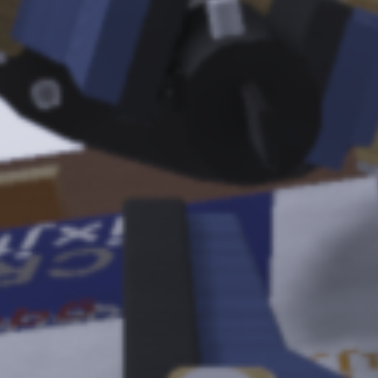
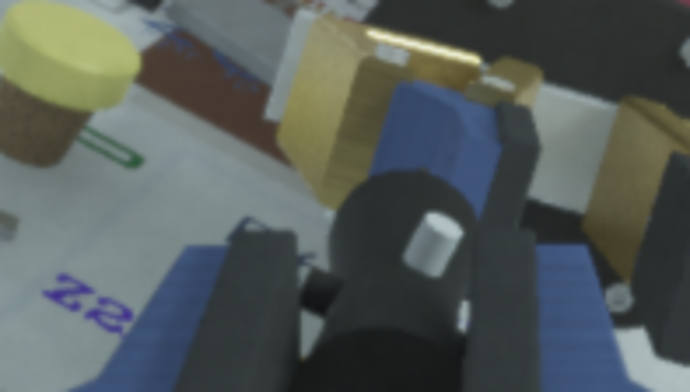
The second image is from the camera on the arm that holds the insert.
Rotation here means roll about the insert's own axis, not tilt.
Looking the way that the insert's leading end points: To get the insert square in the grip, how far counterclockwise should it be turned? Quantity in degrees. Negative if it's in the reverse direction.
27
